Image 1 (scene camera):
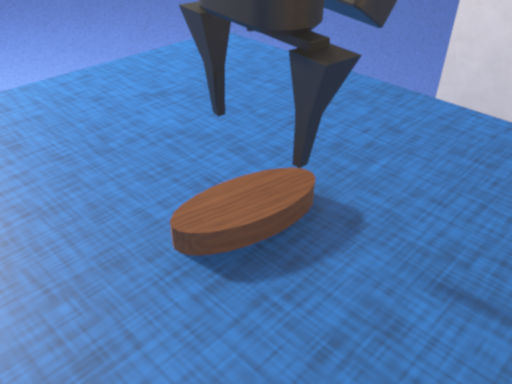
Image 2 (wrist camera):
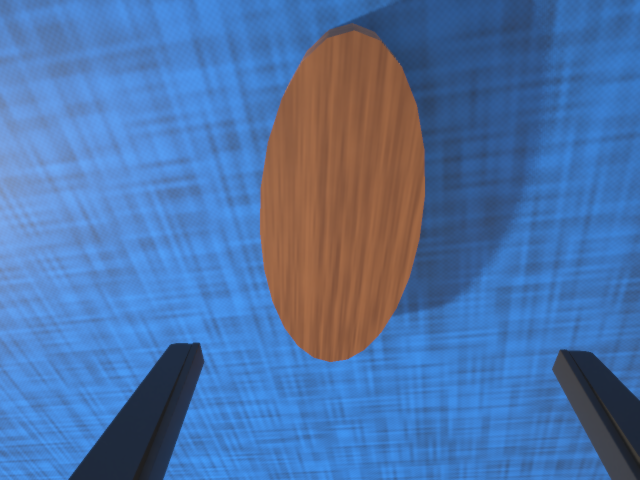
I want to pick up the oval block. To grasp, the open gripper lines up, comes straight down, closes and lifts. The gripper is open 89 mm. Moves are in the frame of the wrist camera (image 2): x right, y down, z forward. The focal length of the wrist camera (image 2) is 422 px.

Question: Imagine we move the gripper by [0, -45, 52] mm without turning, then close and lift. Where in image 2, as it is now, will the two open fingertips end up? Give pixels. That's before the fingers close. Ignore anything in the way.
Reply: [239, 197] and [475, 198]

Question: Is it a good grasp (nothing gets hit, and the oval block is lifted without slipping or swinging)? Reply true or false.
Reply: true
